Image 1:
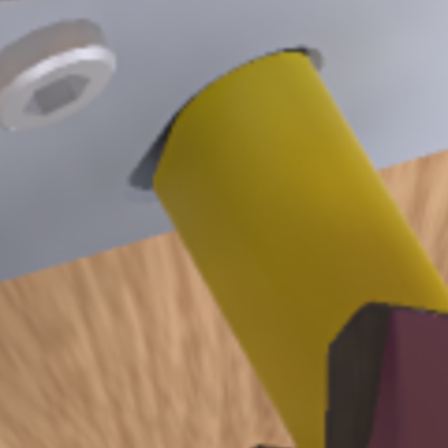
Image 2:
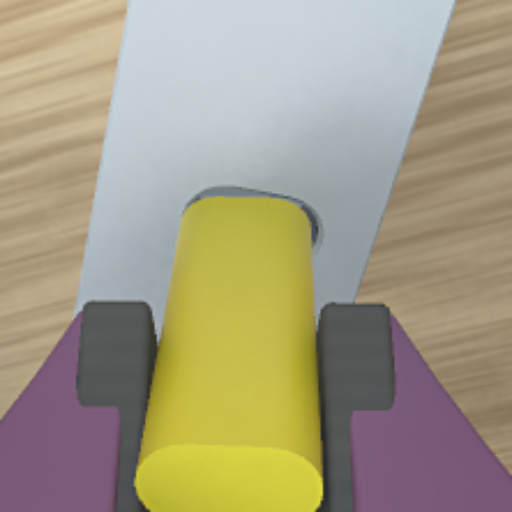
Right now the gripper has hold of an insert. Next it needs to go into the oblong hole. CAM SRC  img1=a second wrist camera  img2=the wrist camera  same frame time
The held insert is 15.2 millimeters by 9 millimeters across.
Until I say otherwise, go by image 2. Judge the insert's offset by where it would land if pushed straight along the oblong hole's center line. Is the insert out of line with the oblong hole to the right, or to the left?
left
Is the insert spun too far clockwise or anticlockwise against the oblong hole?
anticlockwise
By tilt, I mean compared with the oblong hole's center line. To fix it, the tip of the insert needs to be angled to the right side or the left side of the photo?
It needs to be angled to the left side.
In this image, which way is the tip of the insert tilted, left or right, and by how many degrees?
Right, 2 degrees
